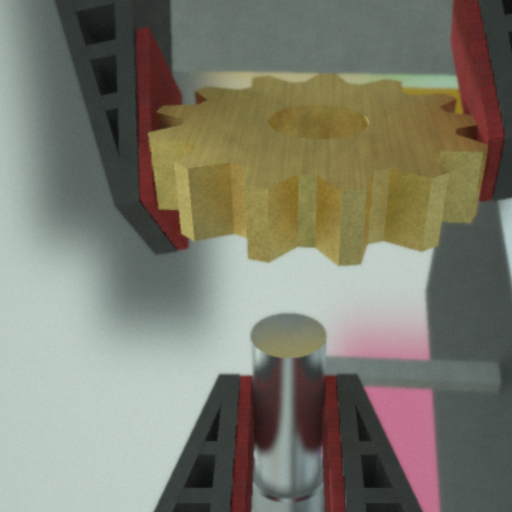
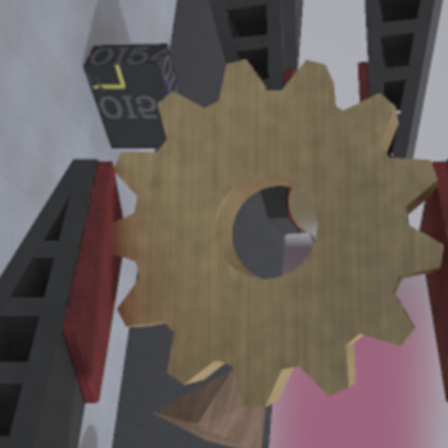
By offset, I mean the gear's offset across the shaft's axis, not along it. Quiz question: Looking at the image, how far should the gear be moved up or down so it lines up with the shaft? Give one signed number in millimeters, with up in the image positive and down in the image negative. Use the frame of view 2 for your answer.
+8.7 mm

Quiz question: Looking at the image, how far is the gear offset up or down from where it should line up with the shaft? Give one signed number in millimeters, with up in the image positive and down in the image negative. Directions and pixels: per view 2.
-8.7 mm

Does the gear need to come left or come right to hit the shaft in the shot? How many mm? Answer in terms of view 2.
Right, 4.2 mm

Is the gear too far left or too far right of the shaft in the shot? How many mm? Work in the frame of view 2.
Left, 4.2 mm
